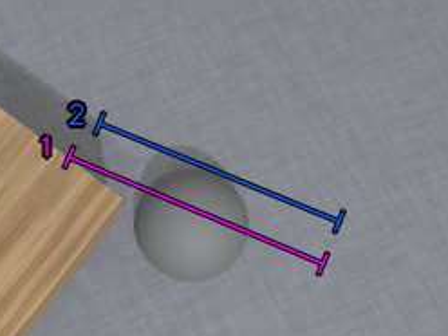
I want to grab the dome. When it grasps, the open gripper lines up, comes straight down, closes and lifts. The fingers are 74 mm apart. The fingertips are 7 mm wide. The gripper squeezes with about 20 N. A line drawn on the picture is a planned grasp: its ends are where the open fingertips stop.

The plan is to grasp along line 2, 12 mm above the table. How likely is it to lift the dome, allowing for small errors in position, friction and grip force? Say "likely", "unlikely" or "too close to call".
unlikely
